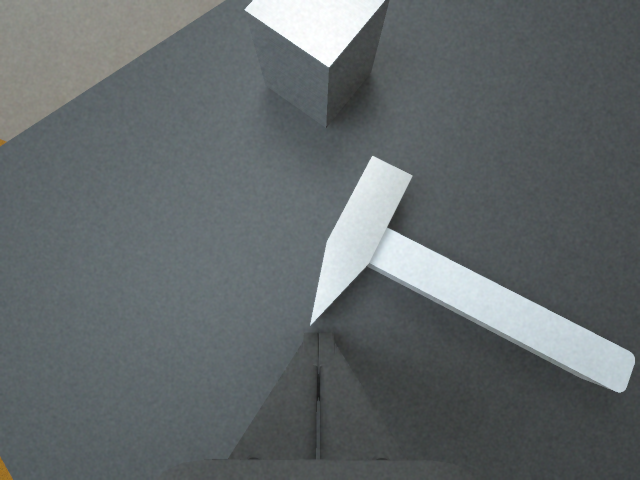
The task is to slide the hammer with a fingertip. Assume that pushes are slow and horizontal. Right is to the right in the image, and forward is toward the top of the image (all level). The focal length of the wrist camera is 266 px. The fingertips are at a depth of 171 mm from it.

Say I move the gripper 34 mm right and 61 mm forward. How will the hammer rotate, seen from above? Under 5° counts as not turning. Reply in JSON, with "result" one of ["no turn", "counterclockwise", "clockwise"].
{"result": "no turn"}
